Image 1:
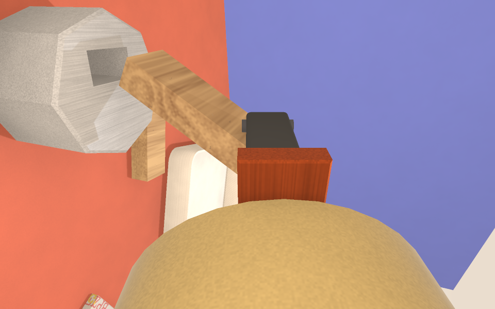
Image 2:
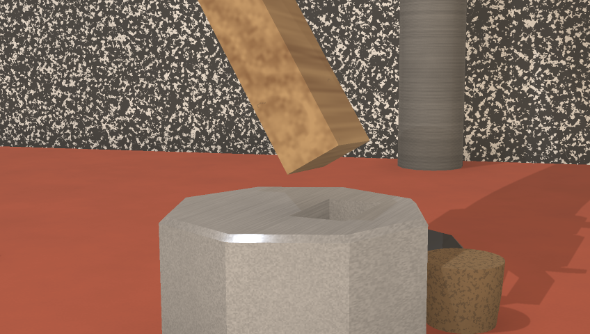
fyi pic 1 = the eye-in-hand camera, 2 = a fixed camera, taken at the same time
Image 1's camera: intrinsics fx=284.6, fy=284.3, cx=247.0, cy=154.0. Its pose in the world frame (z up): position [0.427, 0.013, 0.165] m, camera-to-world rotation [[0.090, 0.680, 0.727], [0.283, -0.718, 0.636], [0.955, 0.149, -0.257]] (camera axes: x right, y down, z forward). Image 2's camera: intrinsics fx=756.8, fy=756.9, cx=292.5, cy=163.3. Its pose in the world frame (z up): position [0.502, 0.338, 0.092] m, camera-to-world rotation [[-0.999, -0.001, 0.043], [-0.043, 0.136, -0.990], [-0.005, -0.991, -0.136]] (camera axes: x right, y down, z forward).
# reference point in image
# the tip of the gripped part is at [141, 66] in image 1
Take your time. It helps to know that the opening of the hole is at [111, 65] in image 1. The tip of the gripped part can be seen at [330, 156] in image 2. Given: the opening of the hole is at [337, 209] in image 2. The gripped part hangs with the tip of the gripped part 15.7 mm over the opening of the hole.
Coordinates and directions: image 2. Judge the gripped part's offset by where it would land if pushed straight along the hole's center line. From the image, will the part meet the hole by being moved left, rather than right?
No

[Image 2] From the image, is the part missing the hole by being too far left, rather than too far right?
Yes

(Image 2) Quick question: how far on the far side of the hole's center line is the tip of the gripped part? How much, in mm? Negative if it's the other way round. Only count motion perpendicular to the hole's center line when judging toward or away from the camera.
-4.1

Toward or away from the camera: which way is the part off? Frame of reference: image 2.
Toward the camera

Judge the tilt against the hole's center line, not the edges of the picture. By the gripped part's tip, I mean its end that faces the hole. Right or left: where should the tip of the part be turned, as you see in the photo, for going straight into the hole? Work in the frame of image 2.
left

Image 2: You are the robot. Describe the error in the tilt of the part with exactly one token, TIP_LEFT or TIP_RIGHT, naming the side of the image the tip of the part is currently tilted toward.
TIP_RIGHT

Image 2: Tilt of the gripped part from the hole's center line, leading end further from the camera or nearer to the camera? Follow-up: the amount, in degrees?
14° nearer

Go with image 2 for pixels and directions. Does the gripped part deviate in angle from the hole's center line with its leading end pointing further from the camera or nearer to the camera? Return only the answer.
Nearer

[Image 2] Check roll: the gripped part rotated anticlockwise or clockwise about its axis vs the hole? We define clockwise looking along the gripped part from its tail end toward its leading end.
Anticlockwise
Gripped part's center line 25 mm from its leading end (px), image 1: [179, 94]
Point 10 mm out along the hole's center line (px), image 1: [126, 66]
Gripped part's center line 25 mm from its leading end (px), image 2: [290, 79]
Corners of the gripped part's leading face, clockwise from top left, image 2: [287, 174], [338, 145], [370, 140], [323, 166]
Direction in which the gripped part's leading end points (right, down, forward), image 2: [0.46, 0.88, -0.12]
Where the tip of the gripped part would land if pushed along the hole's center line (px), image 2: [330, 211]
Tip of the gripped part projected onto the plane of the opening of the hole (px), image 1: [116, 64]
